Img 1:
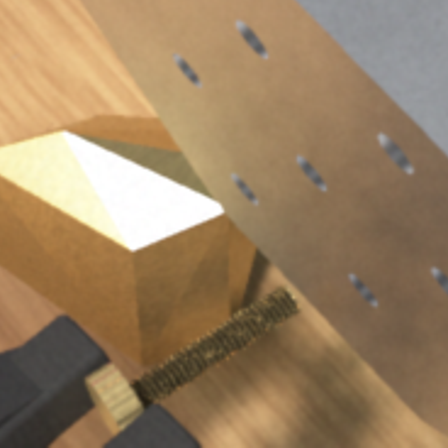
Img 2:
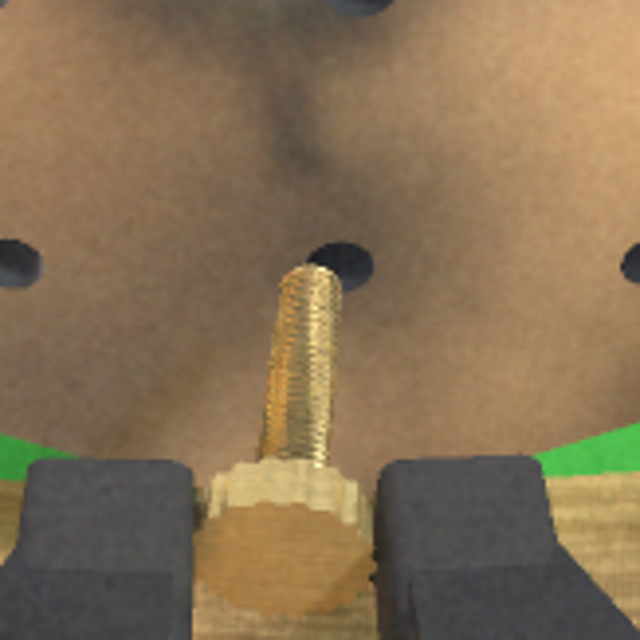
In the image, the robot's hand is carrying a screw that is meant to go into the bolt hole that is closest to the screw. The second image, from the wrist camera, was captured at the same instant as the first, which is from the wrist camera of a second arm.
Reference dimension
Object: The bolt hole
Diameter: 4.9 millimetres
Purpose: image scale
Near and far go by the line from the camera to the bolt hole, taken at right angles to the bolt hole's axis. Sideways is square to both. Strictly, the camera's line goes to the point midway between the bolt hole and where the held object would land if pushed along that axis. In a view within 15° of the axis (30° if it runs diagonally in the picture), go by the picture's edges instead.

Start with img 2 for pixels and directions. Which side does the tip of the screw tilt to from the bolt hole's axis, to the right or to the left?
right

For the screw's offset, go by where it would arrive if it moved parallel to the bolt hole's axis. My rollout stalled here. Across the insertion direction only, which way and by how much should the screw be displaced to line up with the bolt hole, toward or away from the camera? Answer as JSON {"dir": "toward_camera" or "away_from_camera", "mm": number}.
{"dir": "away_from_camera", "mm": 4.9}

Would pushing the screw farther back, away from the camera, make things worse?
No

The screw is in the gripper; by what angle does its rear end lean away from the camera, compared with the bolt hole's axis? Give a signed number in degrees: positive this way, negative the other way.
-6

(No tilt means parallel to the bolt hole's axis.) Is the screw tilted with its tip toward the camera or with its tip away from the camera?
It's tilted 6° with its tip away from the camera.
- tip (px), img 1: [292, 297]
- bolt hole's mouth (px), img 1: [363, 290]
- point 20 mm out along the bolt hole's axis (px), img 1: [221, 414]
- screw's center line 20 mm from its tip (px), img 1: [127, 403]
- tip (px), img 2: [311, 288]
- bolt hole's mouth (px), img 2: [339, 268]
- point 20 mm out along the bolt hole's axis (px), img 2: [360, 497]
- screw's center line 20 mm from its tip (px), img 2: [285, 527]
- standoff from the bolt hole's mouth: 6.8 mm
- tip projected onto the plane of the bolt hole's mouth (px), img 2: [306, 218]
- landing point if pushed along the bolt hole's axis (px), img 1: [340, 256]

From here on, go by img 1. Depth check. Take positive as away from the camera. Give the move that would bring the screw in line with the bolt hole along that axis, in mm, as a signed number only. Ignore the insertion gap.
+2.3

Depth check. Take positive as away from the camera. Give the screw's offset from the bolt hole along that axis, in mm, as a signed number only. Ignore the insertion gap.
-2.3

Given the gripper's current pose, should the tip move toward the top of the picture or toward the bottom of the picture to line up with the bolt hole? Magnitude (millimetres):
down, 4.8 mm

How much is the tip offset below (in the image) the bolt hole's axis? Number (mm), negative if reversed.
-4.8
